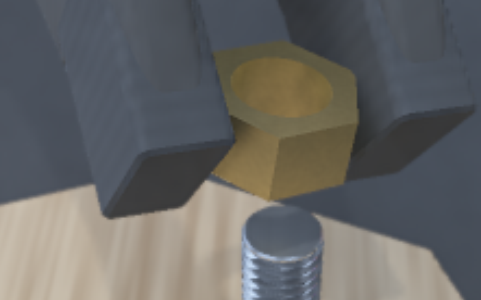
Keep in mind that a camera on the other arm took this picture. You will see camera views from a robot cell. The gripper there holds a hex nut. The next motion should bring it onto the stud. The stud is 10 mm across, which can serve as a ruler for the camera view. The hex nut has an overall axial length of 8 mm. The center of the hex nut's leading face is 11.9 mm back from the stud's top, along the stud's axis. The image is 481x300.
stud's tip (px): (282, 230)
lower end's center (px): (270, 150)
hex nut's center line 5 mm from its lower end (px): (277, 113)
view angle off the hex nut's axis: 53.4°
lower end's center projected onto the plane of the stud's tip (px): (269, 229)
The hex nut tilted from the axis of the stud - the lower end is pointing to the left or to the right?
left
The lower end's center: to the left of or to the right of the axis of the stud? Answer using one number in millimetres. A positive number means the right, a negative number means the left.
-1.6
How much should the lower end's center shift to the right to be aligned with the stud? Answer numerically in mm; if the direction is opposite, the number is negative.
1.6
